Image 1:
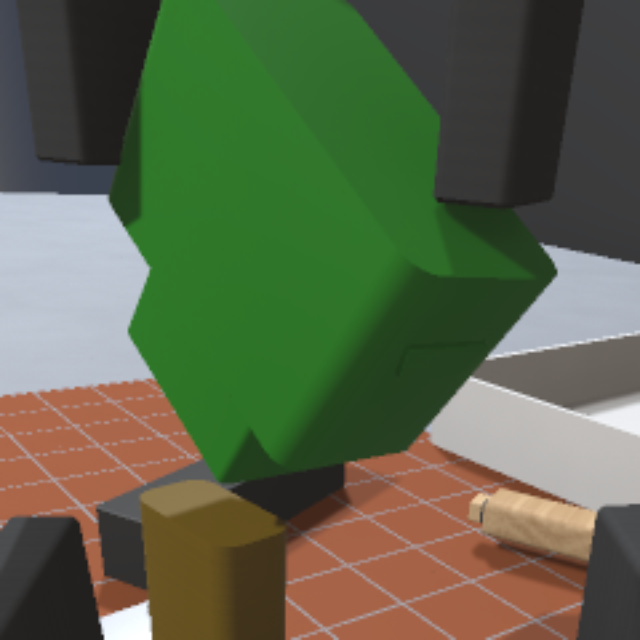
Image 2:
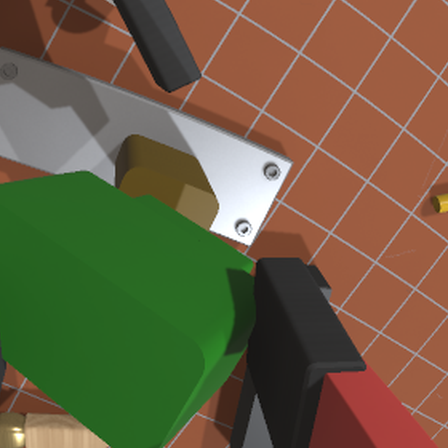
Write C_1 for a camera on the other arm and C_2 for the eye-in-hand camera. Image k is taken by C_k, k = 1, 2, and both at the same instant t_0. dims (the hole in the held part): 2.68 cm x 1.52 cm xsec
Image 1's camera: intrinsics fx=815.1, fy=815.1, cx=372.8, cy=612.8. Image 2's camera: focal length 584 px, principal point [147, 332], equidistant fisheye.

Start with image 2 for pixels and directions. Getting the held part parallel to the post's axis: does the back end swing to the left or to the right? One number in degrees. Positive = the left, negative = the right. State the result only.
-30

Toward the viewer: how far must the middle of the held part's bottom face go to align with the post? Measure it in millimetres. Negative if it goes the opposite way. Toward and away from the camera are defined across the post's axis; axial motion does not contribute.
+8.4

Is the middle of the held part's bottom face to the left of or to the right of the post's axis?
right

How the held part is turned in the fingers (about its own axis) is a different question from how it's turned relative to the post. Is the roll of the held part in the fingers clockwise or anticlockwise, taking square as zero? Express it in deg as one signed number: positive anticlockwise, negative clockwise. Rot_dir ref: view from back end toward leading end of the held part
-26

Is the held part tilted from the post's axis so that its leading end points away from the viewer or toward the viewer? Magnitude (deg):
18° away

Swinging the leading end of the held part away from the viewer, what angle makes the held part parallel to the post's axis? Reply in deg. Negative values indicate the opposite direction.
-18

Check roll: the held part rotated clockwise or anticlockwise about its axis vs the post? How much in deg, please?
0°

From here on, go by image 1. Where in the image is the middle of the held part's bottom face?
[222, 400]

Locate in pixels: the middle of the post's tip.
[211, 510]

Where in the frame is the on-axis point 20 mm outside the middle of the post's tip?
[206, 380]

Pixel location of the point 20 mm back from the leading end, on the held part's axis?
[275, 299]

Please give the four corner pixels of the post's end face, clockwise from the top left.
[130, 494], [201, 476], [297, 527], [223, 551]

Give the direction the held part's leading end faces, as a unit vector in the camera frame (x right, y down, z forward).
[-0.49, 0.51, 0.71]

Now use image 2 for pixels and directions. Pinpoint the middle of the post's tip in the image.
[167, 204]

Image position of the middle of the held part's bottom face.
[183, 259]

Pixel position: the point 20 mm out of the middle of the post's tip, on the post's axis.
[174, 235]

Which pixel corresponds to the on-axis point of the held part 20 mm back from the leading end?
[137, 281]

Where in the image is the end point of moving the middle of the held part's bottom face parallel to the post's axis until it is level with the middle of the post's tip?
[177, 234]

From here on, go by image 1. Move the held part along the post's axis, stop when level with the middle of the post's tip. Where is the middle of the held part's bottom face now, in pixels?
[224, 490]
